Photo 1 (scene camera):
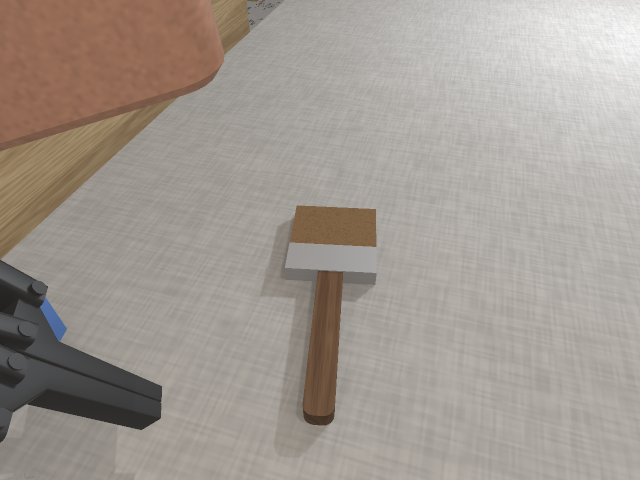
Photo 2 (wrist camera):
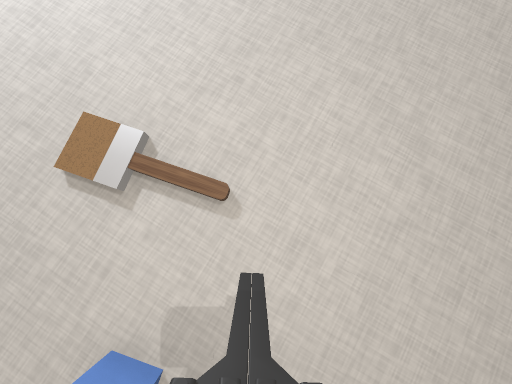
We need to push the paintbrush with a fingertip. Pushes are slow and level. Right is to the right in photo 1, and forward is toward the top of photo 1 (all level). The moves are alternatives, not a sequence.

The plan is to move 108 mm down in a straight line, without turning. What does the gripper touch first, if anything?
The table

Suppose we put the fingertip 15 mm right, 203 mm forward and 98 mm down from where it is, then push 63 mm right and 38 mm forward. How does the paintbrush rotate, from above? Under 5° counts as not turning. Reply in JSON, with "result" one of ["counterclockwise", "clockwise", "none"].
{"result": "clockwise"}

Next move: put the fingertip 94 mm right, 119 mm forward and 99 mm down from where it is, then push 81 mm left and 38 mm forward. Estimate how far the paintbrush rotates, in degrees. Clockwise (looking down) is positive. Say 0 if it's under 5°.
54

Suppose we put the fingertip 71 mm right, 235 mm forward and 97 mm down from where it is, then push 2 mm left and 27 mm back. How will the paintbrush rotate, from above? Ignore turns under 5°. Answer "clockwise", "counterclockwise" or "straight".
straight

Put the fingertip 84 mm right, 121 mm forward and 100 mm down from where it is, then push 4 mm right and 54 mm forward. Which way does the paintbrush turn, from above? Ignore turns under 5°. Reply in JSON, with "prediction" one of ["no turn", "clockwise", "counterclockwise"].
{"prediction": "counterclockwise"}

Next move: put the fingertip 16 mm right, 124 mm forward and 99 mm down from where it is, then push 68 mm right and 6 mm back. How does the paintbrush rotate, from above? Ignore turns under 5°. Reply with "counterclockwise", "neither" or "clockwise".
counterclockwise

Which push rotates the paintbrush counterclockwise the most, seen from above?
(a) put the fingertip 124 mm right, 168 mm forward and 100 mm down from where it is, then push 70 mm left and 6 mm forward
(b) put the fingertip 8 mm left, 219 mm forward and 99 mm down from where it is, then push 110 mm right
(a)

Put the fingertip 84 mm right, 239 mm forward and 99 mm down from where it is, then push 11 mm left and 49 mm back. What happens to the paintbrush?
It slides along with almost no turn.

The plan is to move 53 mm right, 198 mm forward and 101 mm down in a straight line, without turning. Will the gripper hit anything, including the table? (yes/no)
yes

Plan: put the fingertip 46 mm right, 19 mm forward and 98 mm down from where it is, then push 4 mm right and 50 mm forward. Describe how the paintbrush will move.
It slides along with almost no turn.

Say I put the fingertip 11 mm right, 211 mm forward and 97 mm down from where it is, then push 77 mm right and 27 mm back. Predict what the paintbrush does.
It slides, and turns clockwise by about 30° (seen from above).

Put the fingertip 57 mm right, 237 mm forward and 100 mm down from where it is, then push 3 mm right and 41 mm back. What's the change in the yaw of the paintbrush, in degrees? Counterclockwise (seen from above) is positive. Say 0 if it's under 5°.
0

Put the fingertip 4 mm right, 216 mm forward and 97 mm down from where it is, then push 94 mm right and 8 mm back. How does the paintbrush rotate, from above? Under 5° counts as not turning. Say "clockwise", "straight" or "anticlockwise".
clockwise

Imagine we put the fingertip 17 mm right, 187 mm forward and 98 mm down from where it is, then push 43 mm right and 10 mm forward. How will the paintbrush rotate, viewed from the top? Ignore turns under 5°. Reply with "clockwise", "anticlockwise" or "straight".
clockwise
